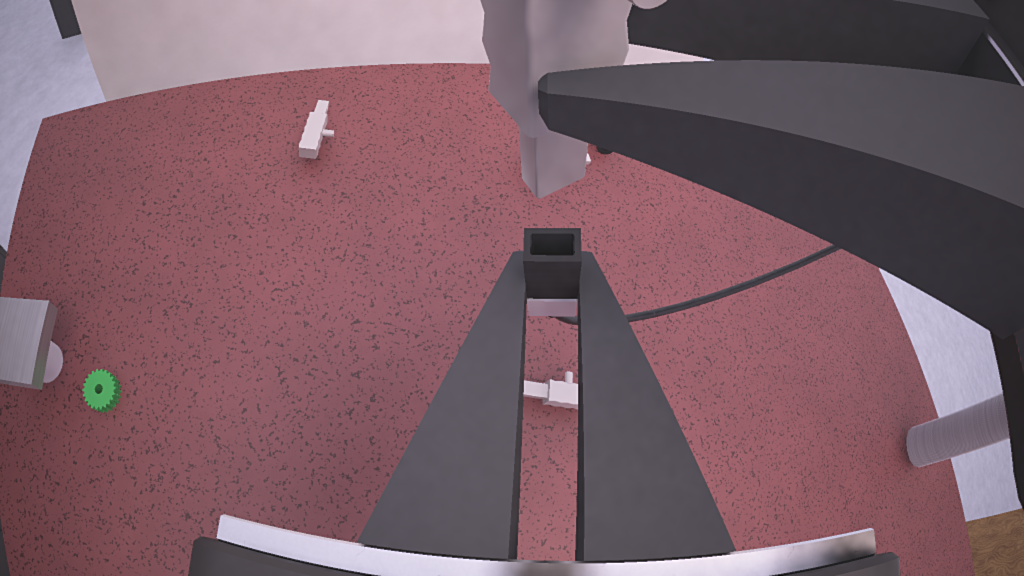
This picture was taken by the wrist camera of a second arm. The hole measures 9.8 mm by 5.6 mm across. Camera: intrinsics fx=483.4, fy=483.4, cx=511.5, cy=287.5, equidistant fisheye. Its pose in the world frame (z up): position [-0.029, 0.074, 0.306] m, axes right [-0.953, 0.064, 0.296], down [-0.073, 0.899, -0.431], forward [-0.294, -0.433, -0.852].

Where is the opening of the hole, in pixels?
[552, 244]
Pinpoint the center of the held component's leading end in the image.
[553, 177]
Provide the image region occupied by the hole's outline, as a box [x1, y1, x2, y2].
[530, 233, 574, 255]
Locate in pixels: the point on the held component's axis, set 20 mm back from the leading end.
[554, 87]
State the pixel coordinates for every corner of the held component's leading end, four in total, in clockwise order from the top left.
[522, 178], [567, 157], [584, 177], [538, 199]
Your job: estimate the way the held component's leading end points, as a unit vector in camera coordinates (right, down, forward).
[0.06, 0.44, 0.90]
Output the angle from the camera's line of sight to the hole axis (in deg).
31
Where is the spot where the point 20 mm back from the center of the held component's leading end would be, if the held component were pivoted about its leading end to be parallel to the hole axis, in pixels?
[552, 88]
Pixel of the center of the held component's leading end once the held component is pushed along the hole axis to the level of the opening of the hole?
[553, 258]
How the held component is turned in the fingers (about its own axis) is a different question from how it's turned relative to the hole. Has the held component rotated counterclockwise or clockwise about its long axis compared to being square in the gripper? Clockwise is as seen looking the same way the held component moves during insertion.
Counterclockwise
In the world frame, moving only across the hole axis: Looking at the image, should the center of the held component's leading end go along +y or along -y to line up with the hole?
-y
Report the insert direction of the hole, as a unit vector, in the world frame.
[-0.37, 0.00, -0.93]
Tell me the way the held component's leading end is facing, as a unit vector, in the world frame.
[-0.35, 0.01, -0.94]
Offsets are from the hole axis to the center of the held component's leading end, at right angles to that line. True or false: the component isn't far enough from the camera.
True
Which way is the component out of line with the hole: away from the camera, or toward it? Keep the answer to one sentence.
It is out of line toward the camera.
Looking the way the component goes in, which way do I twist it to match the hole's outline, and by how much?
Clockwise, 32°
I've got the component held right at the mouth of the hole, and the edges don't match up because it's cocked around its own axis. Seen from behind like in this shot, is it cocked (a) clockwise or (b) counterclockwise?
b
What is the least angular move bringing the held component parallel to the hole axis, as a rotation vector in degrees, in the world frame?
[-1, 1, 0]
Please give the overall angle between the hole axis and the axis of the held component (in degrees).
1
